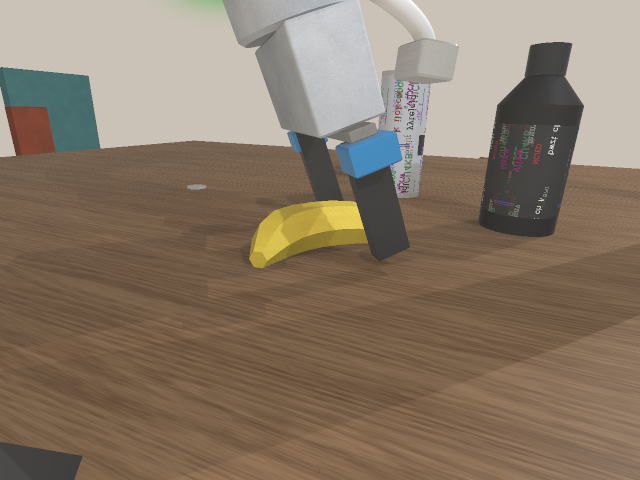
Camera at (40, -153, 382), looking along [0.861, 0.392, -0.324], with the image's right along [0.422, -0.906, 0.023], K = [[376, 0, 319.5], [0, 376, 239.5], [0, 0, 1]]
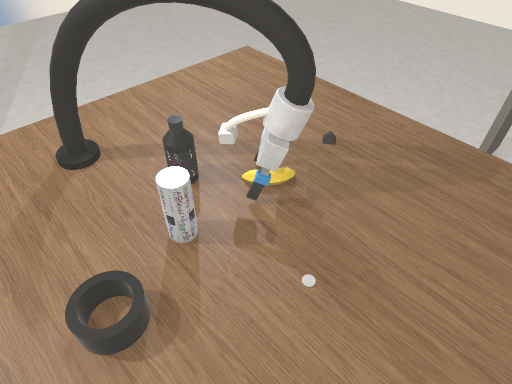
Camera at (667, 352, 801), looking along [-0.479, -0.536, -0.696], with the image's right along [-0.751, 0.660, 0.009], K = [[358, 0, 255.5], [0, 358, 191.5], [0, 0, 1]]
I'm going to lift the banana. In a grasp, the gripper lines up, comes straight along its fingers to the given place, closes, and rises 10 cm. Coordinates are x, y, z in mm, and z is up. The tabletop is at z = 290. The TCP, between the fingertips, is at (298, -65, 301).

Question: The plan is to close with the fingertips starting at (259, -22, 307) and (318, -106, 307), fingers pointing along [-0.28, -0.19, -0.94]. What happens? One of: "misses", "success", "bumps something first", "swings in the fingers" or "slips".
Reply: bumps something first
